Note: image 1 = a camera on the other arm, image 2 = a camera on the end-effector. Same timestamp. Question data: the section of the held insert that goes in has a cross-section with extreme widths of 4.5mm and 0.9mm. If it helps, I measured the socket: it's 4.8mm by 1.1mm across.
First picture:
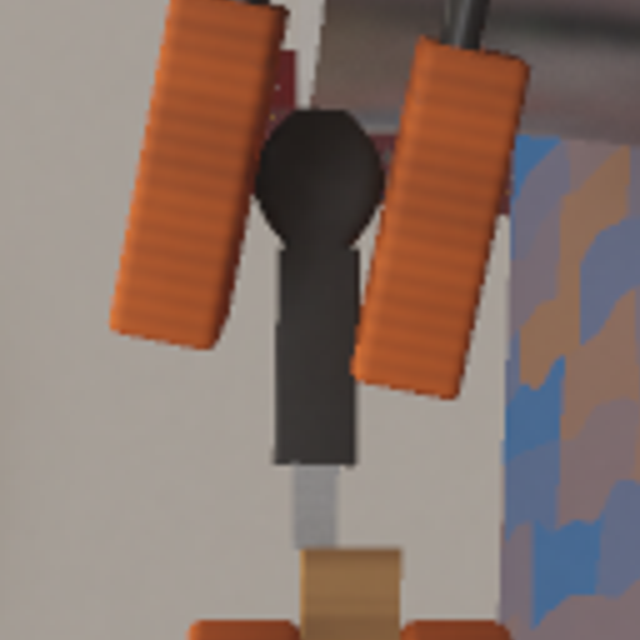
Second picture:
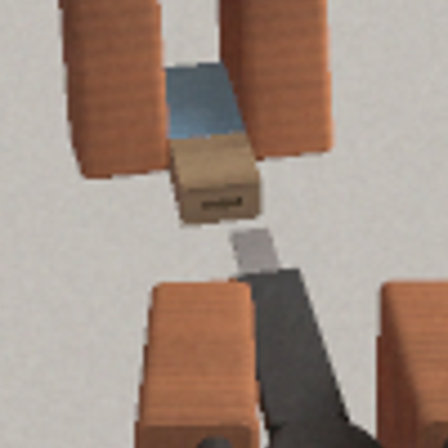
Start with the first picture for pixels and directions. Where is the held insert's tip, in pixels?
(314, 549)
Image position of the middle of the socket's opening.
(350, 548)
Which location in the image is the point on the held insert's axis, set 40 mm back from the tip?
(319, 153)
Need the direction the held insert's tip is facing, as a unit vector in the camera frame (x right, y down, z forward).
[0.00, 0.97, -0.23]
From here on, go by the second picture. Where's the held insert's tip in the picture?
(249, 232)
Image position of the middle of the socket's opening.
(222, 204)
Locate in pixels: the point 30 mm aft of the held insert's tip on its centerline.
(308, 429)
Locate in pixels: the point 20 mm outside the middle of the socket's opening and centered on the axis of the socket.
(257, 328)
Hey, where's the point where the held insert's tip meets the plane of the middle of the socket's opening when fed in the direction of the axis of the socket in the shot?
(249, 231)
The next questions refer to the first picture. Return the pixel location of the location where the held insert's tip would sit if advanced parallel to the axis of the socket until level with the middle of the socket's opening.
(314, 551)
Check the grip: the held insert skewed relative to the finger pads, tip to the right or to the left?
Right
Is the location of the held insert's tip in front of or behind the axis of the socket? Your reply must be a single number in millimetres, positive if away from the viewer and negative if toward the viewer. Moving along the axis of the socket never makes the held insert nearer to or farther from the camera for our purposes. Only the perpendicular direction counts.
+4
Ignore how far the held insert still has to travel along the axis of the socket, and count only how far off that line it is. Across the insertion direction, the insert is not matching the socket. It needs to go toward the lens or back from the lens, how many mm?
Toward the lens, 4 mm.
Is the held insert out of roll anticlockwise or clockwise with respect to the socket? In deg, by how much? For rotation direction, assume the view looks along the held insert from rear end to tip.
Hard to tell from this view: probably between 13 deg clockwise and 21 deg anticlockwise. I'd look again from closer, or from another side.
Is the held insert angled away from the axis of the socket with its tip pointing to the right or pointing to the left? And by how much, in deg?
0 deg
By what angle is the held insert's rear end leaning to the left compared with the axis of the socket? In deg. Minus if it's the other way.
0
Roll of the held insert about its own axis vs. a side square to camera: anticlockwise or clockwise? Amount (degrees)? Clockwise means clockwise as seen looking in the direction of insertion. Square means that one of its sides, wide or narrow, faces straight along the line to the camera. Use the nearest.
Hard to tell from this view: probably between 28 deg clockwise and 22 deg anticlockwise. A closer look or another angle would help.
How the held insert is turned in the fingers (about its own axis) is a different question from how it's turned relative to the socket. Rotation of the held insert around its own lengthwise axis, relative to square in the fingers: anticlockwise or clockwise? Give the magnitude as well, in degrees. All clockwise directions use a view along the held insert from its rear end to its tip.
Hard to tell from this view: somewhere between 22 deg clockwise and 12 deg anticlockwise. A closer look or another angle would help.
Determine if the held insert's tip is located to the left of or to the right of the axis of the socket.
Left
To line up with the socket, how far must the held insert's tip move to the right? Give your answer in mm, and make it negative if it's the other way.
+3
